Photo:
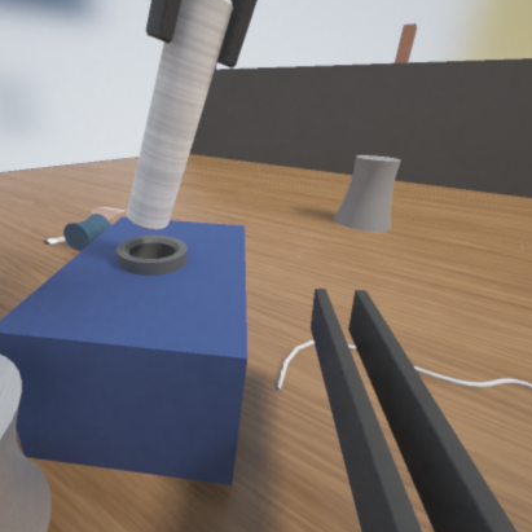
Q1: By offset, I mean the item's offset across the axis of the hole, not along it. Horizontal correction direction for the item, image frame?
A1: right
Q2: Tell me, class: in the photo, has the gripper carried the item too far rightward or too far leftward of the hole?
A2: It has carried it too far leftward.
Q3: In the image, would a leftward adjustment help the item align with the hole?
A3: No
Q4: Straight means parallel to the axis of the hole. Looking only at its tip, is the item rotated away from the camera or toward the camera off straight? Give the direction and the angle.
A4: Away from the camera, 10°
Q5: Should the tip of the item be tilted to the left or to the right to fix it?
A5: The tip should be tilted to the right.
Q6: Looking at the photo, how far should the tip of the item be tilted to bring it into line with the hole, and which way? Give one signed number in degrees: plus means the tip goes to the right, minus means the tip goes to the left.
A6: 14°
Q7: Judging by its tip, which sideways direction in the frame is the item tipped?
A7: Left
